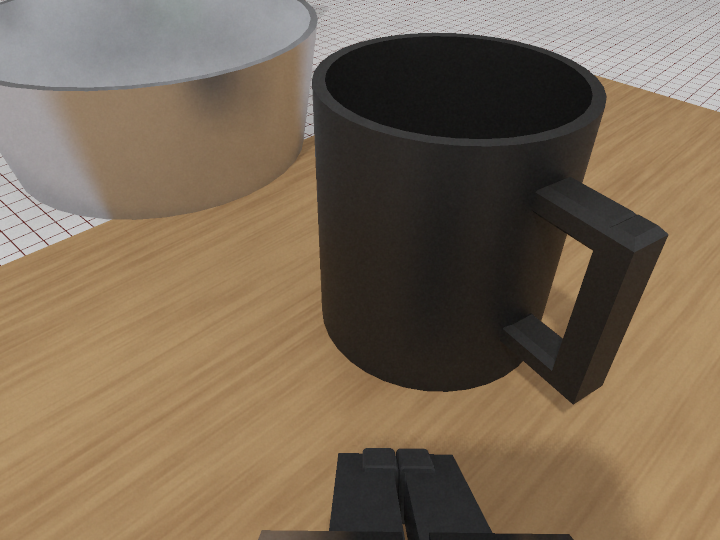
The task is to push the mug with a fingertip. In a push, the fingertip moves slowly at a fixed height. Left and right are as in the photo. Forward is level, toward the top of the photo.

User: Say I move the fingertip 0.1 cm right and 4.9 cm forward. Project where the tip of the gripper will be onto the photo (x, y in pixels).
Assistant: (389, 339)

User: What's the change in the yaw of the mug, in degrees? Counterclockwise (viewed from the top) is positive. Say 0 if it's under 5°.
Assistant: -6
